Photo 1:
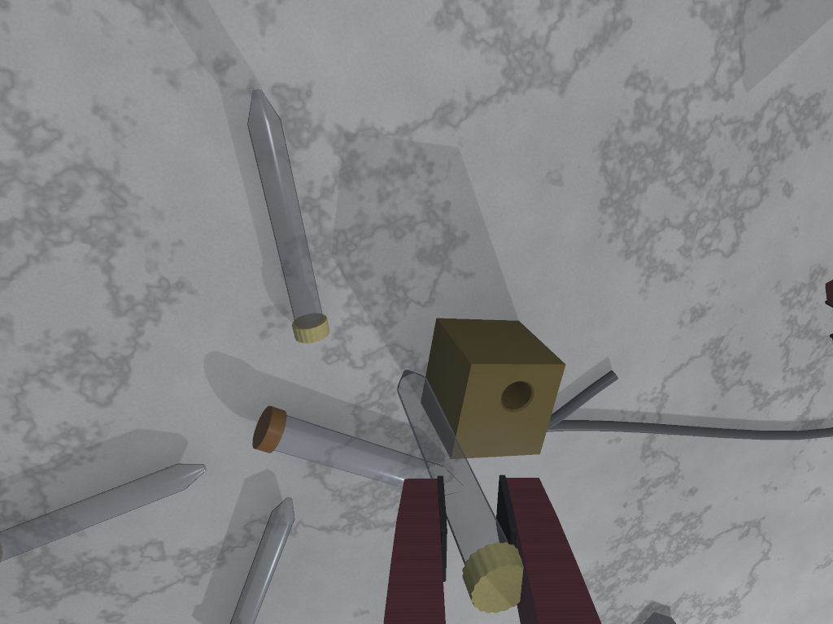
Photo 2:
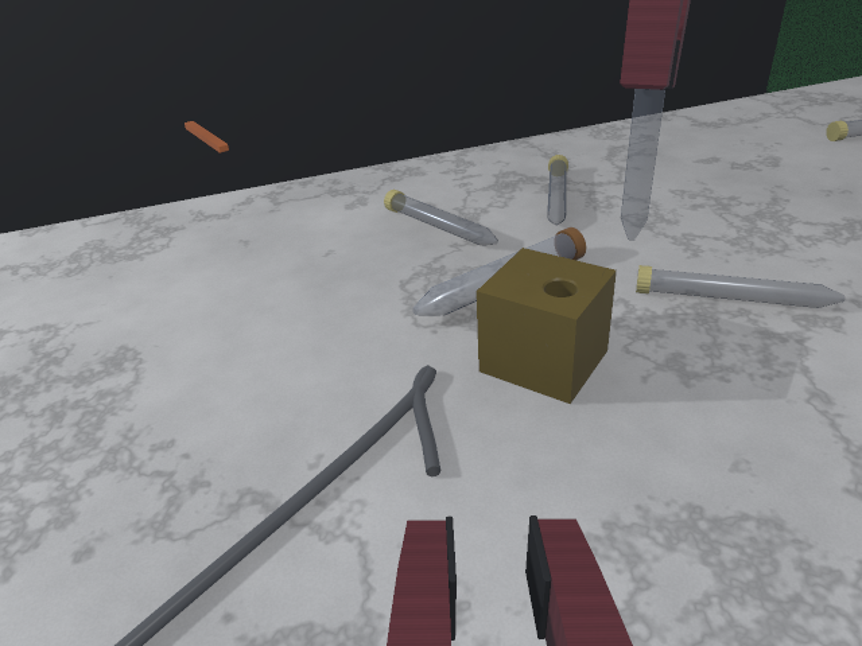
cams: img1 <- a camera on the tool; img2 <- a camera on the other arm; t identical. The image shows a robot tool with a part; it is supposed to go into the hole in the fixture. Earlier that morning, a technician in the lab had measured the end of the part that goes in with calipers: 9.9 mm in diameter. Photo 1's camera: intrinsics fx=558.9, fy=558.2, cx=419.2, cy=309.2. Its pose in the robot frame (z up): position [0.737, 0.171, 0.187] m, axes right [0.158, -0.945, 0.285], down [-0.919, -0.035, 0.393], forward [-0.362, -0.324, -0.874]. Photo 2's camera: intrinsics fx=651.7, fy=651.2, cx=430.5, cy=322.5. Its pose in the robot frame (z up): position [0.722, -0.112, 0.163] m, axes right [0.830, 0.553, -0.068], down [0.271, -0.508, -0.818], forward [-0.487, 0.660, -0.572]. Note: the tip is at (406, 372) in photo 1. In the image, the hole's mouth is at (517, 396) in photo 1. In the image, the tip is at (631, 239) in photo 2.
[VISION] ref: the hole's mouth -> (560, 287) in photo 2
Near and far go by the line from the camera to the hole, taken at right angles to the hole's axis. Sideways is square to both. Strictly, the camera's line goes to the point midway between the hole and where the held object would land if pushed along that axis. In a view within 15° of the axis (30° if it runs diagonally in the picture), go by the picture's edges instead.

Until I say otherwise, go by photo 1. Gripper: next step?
Tilt the part's tail end 2 degrees to the right, pivoting on its tip. Move the part 26 mm to the right and 36 mm further from the camera. Then guide it straight in.
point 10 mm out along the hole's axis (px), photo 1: (530, 412)
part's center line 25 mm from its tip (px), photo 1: (426, 417)
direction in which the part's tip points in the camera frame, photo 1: [-0.24, -0.40, 0.88]
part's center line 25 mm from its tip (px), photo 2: (639, 178)
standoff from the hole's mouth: 1 mm
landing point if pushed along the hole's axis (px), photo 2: (630, 242)
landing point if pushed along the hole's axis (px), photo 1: (405, 371)
